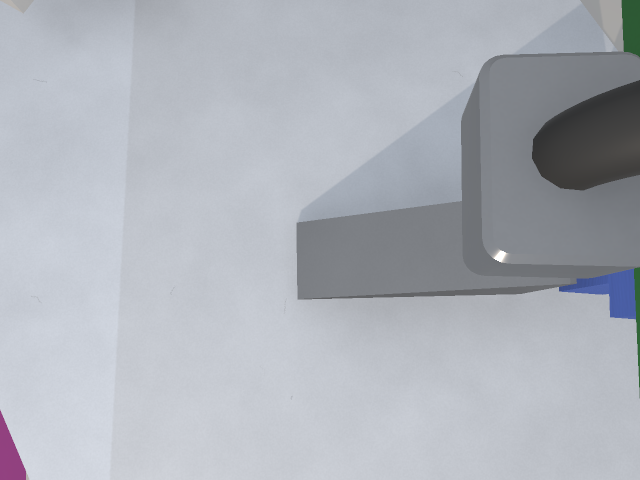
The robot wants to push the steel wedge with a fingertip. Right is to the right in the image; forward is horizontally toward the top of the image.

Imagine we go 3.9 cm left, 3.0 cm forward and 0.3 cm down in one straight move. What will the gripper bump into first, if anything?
The steel wedge
